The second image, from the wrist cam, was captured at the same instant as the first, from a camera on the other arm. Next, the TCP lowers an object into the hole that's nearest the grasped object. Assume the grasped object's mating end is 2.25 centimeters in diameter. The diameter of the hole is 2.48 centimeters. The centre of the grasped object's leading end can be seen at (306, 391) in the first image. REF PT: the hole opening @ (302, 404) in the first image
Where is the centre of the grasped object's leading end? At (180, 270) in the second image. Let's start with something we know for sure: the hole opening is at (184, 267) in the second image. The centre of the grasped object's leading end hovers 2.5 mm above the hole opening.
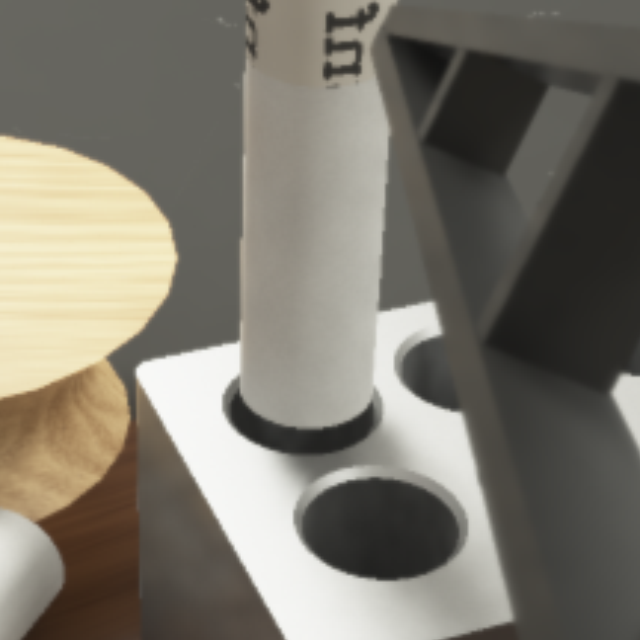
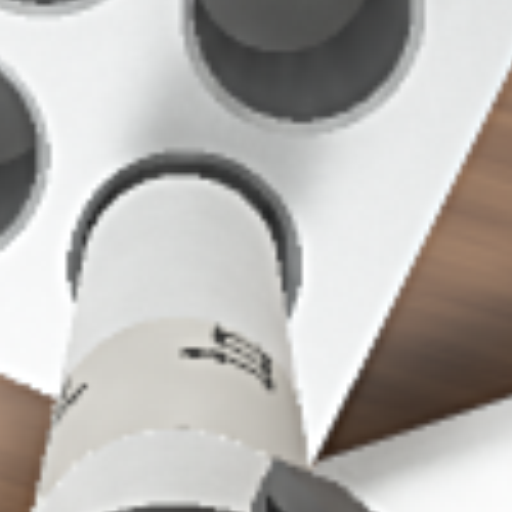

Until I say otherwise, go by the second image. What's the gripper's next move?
It's lined up and straight, so slide it straight in.
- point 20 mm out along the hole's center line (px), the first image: (306, 307)
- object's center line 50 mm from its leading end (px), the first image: (316, 133)
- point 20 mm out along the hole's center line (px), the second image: (184, 310)
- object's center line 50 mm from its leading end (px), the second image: (178, 395)
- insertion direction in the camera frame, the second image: [0.01, -0.33, 0.94]
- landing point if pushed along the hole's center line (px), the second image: (180, 265)
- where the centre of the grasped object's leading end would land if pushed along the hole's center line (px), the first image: (305, 403)
